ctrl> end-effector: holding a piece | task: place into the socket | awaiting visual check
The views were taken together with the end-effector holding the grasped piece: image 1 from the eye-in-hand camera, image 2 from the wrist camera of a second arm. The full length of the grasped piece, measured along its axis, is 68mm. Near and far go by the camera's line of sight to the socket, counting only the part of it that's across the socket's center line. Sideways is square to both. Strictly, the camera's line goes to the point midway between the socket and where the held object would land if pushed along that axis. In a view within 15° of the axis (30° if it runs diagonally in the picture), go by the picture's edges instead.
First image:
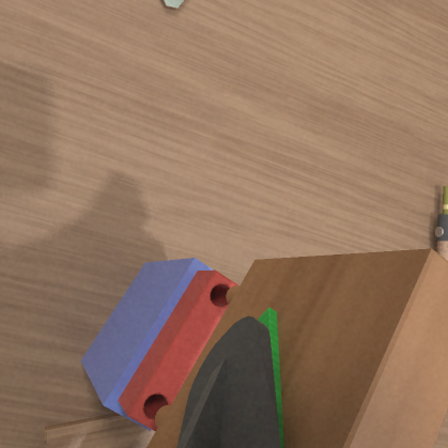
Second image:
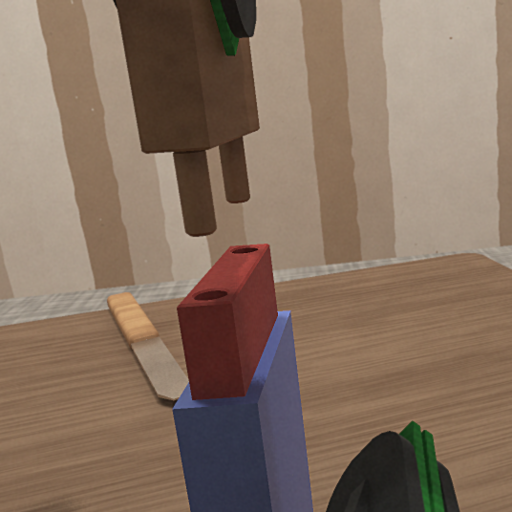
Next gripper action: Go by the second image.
It's lined up and straight, so guide it straight in.
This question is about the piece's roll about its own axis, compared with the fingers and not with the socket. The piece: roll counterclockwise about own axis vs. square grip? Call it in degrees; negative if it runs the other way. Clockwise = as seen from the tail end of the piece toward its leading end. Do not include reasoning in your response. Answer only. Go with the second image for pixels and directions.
1.5
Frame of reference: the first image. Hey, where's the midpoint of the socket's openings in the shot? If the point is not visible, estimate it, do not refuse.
(190, 349)
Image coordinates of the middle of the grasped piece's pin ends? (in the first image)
(202, 354)
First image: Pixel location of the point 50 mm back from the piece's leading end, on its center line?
(309, 406)
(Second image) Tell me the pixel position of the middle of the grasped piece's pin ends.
(222, 215)
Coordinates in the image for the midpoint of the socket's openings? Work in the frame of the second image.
(230, 269)
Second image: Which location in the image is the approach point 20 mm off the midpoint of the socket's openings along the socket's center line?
(214, 161)
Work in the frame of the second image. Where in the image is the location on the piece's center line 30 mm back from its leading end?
(198, 41)
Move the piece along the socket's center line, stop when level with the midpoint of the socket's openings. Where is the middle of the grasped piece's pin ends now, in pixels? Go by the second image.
(229, 268)
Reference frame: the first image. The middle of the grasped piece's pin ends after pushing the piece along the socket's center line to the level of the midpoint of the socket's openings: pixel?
(190, 348)
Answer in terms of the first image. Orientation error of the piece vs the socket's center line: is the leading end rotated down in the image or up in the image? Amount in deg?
0.0°
